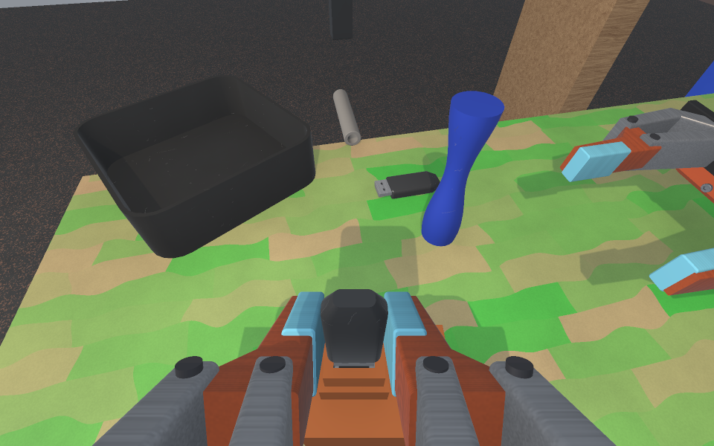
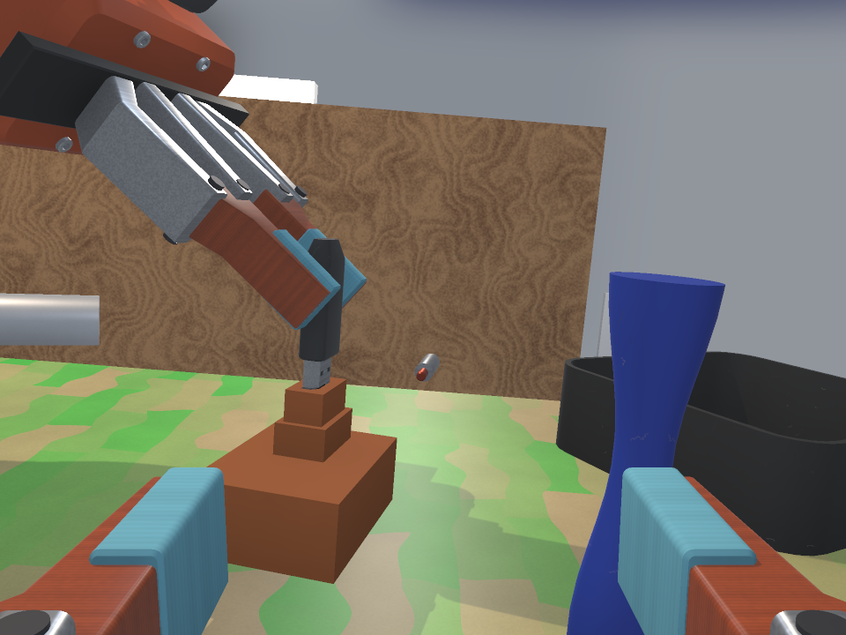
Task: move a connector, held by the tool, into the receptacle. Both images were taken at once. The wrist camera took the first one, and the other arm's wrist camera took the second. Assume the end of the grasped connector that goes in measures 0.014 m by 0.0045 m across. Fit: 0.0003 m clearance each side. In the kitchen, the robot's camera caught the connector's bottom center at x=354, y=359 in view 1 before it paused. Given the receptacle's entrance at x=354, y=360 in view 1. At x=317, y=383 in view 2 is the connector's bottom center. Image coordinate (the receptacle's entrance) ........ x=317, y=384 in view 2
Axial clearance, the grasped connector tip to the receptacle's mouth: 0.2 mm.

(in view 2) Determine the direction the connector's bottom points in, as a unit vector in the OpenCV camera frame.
[-0.08, 0.98, 0.15]

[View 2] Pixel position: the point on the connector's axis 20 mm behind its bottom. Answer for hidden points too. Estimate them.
x=321, y=320

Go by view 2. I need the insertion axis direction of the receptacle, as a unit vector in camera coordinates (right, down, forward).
[-0.08, 0.99, 0.15]

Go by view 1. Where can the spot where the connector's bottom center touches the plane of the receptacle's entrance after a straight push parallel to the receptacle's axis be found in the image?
x=354, y=359

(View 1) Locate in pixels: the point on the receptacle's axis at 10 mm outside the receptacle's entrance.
x=354, y=350

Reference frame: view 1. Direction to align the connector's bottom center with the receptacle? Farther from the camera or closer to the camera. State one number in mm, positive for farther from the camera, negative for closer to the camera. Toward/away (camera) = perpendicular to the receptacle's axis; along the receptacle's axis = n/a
-0.2

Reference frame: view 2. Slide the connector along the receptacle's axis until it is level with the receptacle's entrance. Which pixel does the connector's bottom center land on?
x=317, y=384

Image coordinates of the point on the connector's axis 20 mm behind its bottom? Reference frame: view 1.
x=354, y=337

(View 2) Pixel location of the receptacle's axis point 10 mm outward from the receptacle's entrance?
x=319, y=352
